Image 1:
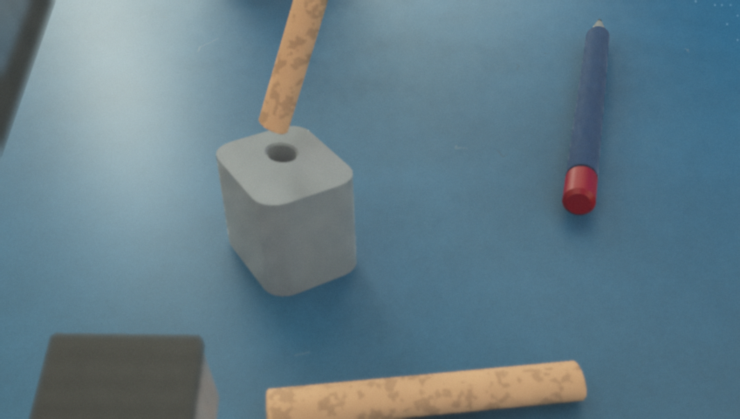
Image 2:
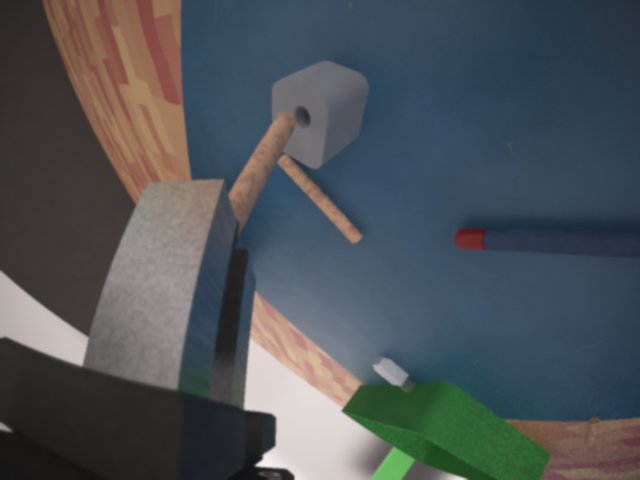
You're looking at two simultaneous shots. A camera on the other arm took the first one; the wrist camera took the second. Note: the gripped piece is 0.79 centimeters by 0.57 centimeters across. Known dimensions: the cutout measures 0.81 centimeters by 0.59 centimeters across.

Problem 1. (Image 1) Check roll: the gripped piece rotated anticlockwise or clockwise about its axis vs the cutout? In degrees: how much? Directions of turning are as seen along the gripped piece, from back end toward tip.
5 deg anticlockwise
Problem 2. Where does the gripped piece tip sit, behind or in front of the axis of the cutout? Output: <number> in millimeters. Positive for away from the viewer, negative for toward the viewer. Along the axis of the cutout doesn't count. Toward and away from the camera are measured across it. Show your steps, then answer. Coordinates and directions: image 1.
Image 1: tip at (272, 126), cutout at (281, 152)
Image 2: tip at (286, 122), cutout at (301, 118)
Let g be the gap along the axis, d the offset away from image 1's camera, and s the offset to the right in image 1
s ≈ -1.3 mm
In image 1 it looks 5.5 mm out along the axis: 0.87 g + 0.5 d = 5.5
In image 2 it looks 4.4 mm out along the axis: 0.76 g - 0.61 d - 0.22 s = 4.4
Solving: g = 5.9 mm, d = 0.7 mm
Answer: 0.7
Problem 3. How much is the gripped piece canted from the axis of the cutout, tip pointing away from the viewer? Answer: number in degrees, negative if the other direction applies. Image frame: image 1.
-8
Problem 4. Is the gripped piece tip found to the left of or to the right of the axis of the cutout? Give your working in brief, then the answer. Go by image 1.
Tip at (272, 126), cutout at (281, 152)
Gap along the axis ≈ 5.9 mm
Pushed straight in, it lands at (275, 151)
Its miss has a component of 6.1 px to the left
Scale that way ≈ 4.68 px/mm
Offset = 6.1 / 4.68 = 1.3 mm
Answer: Left
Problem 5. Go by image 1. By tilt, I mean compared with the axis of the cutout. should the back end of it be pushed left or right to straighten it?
left
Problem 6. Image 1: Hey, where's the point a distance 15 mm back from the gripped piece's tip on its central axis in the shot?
(292, 59)
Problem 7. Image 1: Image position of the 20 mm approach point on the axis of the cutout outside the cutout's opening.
(273, 65)
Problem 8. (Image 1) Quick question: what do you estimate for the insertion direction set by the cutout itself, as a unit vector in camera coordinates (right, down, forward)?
[0.02, 0.82, 0.57]
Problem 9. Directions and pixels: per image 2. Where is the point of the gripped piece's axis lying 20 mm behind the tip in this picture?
(259, 167)
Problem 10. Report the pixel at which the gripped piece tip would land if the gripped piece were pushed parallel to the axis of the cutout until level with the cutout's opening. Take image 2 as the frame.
(299, 114)
